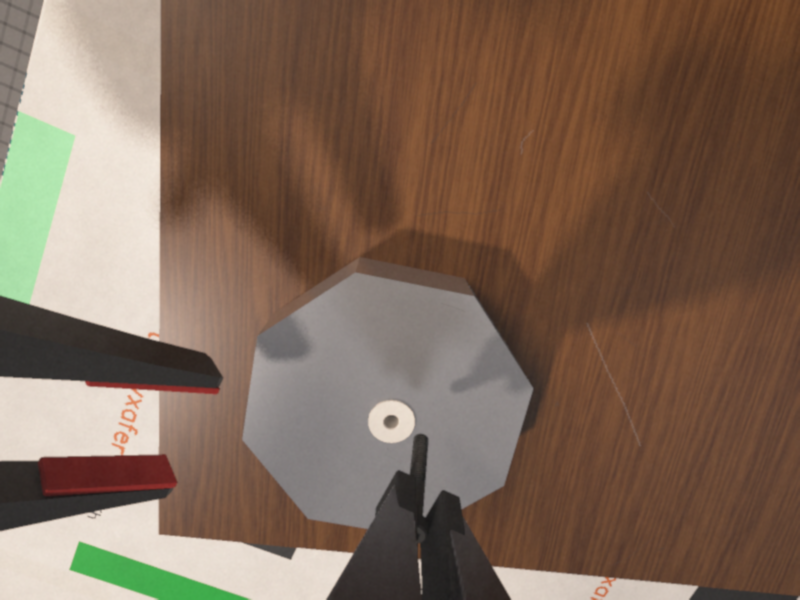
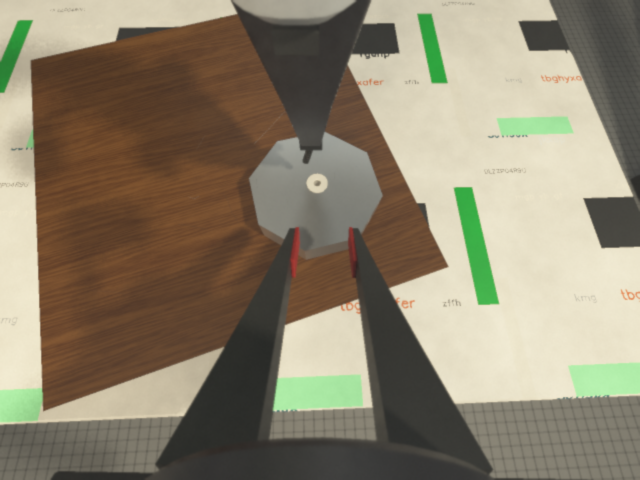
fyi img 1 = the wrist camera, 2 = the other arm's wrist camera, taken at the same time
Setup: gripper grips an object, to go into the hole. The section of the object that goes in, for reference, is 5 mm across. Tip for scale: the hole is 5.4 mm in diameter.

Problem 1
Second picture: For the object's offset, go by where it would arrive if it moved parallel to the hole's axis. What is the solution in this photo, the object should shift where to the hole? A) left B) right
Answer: B

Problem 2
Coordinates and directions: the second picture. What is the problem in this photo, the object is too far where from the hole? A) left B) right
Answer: A

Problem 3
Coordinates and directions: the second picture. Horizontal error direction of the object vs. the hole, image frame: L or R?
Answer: L

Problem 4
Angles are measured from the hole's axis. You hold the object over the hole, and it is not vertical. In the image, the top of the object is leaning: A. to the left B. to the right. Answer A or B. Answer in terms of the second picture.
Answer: B

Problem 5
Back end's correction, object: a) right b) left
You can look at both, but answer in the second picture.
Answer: b

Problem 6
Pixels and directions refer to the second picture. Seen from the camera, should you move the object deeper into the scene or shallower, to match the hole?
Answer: Shallower
